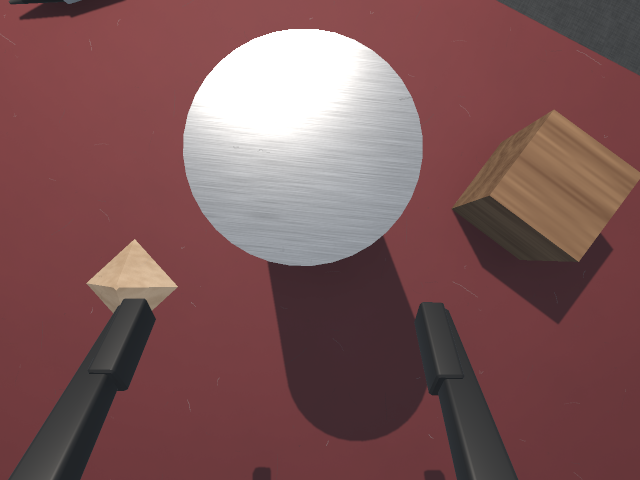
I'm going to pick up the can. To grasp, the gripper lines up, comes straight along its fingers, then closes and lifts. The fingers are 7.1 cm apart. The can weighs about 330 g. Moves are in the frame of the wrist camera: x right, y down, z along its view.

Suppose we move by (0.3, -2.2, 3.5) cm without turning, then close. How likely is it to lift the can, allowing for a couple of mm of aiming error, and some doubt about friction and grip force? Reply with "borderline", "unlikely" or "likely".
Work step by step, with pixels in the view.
Open fingertips: (205, 230) and (400, 232)
Their height above the table: 8.9 cm
Way in: clear.
The fingers overlap it by 1.9 cm from their tips.
They meet a corner or a slope.
That's too steep for friction to hold.
Answer: unlikely

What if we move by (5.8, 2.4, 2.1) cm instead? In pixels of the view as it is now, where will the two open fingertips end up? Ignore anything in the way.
(358, 369) and (576, 372)

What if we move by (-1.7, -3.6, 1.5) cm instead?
(117, 182) and (347, 184)

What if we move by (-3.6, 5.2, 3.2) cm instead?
(93, 437) and (292, 440)

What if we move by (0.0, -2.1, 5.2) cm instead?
(209, 233) and (383, 235)

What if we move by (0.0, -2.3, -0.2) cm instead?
(147, 223) and (419, 226)

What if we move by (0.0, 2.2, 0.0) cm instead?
(152, 389) and (416, 393)

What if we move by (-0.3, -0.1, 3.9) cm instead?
(191, 285) and (380, 288)

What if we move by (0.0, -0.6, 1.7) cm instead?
(176, 279) and (402, 282)
